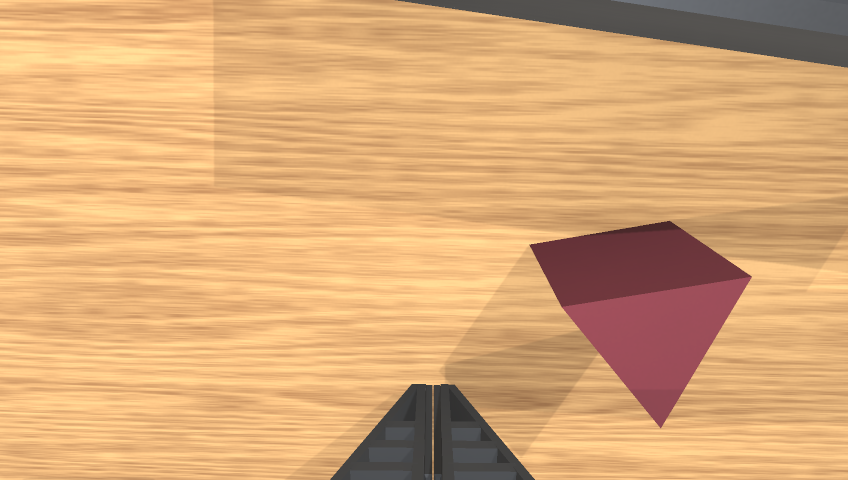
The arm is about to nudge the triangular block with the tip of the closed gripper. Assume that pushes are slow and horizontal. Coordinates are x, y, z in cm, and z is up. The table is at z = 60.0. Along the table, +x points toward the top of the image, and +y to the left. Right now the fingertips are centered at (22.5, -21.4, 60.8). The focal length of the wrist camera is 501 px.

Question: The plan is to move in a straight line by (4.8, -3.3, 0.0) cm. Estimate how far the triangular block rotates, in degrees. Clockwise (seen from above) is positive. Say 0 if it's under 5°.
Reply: 39
